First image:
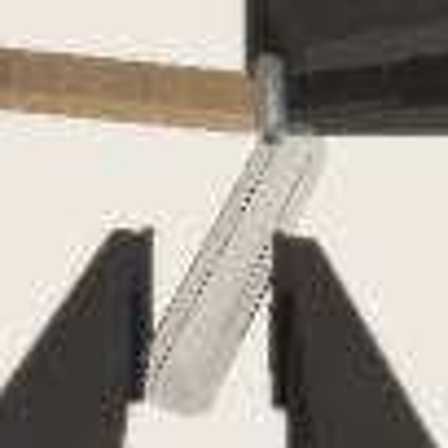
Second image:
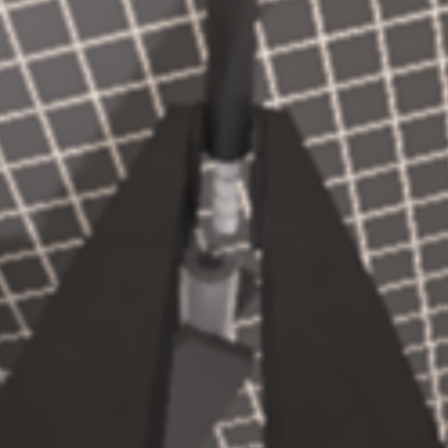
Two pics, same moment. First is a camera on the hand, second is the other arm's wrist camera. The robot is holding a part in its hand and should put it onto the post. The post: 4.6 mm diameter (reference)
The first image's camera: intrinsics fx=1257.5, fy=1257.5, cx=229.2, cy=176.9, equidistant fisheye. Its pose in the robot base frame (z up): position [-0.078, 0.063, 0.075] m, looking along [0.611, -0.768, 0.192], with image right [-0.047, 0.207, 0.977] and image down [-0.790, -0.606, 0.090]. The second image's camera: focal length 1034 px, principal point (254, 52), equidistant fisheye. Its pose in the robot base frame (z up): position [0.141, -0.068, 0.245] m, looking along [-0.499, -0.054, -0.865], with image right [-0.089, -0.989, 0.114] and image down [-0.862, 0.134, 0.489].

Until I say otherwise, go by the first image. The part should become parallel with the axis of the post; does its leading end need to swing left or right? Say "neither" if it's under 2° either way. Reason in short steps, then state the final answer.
Leading end at (294, 148)
30 mm back along its center line: (218, 298)
If it were straight, that would be at (302, 318)
The difference has a component of 83.2 px left
At about 8.28 px/mm, that's 83.2 / 8.28 = 10.0 mm
Its tail end leans asin(10.0 / 30) = 19° that way, so its leading end points right
Answer: Left

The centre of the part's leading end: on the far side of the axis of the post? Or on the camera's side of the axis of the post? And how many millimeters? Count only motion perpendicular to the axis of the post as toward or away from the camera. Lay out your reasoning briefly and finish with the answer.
The first image: leading end at (294, 148), post at (269, 138)
The second image: leading end at (210, 258), post at (225, 226)
Let g be the gap along the axis, d the offset away from the first image's camera, and s the offset to the right in the first image
s ≈ 3.4 mm
In the first image it looks 1.5 mm out along the axis: 0.68 g + 0.73 d - 0.01 s = 1.5
In the second image it looks -2.3 mm across the axis (right is positive): 0.99 d - 0.15 s = -2.3
Solving: g = 4.2 mm, d = -1.8 mm
Answer: Camera's side, 1.8 mm

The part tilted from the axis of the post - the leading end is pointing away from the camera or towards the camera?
Away

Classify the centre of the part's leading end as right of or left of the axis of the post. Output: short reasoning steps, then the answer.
Leading end at (294, 148), post at (269, 138)
Gap along the axis ≈ 4.2 mm
Pushed straight on, it lands at (293, 127)
Its miss has a component of 24.6 px right
Scale that way ≈ 7.12 px/mm
Offset = 24.6 / 7.12 = 3.5 mm
Answer: Right
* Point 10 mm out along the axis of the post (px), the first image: (271, 188)
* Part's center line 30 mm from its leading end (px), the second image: (205, 324)
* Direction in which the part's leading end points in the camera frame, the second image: [0.06, -0.59, -0.80]
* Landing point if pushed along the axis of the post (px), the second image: (210, 239)

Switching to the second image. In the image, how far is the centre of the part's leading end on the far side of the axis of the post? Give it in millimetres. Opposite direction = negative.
-3.1

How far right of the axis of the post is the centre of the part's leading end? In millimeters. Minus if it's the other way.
-2.3
